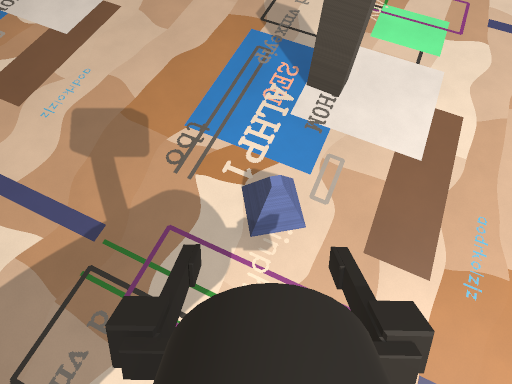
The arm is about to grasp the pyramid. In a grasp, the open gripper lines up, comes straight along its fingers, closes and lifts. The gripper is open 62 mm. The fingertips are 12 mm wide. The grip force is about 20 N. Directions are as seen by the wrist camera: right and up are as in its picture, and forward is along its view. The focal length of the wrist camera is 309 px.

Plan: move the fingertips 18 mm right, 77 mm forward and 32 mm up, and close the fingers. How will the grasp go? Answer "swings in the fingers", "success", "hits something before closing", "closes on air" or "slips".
success

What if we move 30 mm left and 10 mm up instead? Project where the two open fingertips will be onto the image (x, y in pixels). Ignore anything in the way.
(139, 234) and (267, 236)

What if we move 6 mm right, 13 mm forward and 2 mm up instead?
(217, 246) and (335, 248)
